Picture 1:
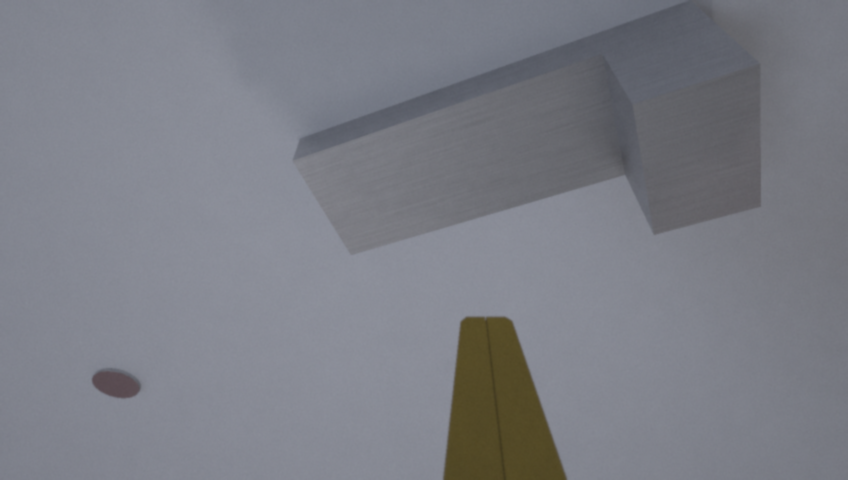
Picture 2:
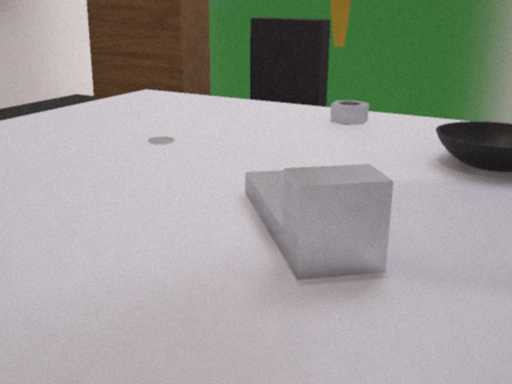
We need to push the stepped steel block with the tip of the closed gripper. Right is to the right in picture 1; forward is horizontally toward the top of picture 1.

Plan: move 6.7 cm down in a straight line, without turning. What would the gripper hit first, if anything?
Nothing
